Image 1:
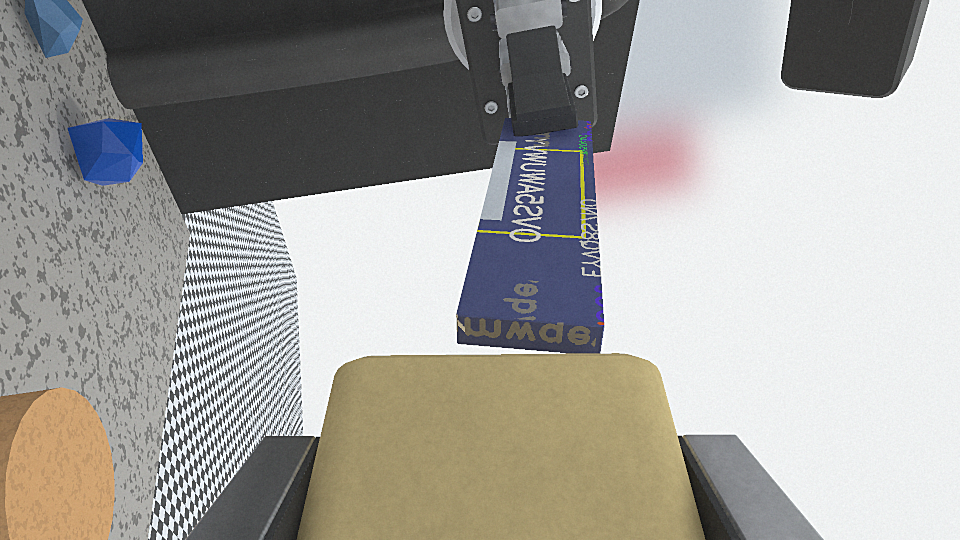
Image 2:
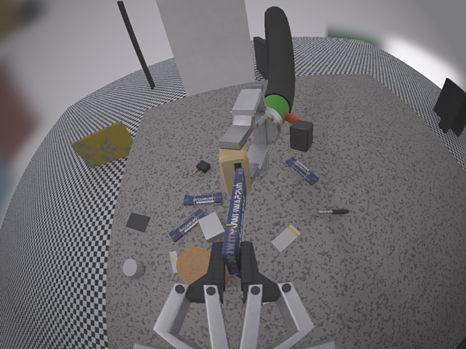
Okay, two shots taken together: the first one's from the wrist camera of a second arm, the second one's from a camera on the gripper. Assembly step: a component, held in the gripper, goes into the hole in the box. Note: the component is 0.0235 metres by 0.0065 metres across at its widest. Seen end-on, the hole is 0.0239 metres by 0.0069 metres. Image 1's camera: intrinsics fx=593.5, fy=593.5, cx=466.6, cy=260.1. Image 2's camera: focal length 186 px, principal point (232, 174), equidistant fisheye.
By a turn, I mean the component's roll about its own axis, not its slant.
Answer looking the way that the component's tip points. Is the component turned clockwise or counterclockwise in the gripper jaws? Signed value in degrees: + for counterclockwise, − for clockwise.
9.0
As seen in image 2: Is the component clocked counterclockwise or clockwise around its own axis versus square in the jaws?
Counterclockwise
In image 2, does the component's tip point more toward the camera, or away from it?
Away
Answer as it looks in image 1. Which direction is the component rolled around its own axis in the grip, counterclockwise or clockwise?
Clockwise
